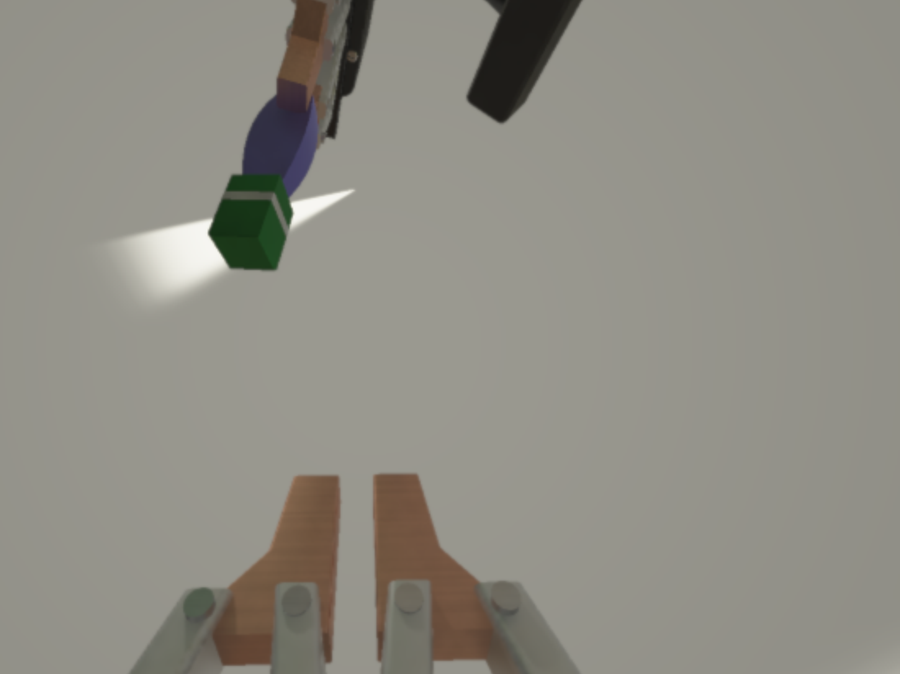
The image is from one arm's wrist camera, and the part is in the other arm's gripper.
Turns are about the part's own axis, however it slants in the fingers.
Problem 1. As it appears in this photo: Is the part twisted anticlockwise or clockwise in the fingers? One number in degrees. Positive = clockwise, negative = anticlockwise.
-18
